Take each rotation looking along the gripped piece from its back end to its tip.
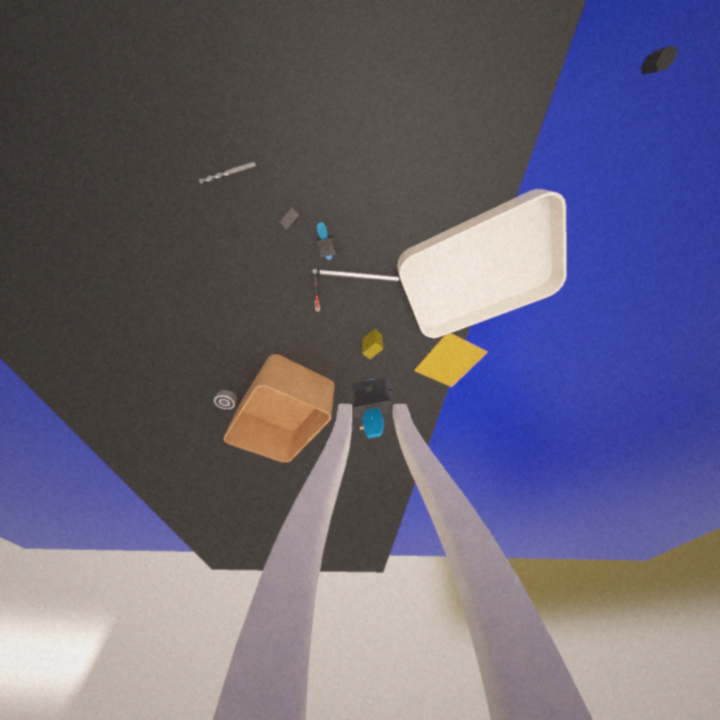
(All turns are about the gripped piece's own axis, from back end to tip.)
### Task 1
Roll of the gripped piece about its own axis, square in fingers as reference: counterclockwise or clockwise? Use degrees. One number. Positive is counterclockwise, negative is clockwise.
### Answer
16
